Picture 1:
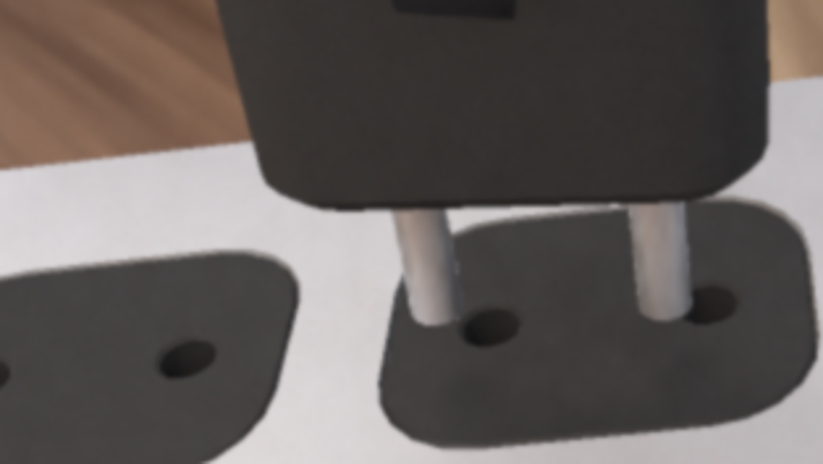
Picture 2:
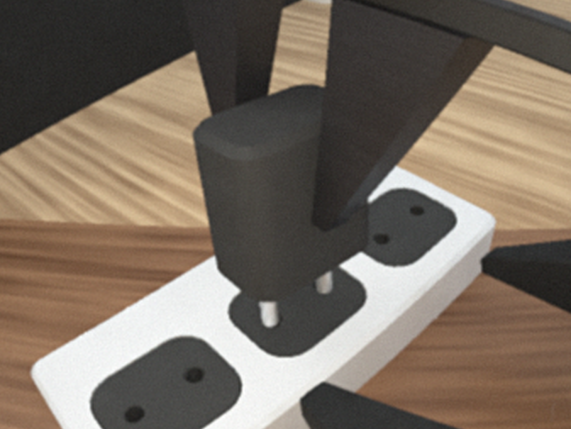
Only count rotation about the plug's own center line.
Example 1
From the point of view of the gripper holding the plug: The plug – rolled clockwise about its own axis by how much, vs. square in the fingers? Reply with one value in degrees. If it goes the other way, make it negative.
3.6
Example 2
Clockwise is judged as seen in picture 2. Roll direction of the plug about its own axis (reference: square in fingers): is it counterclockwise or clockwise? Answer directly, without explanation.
clockwise
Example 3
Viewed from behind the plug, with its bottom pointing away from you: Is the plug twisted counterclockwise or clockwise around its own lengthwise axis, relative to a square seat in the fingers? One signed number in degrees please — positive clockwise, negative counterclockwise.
3.6
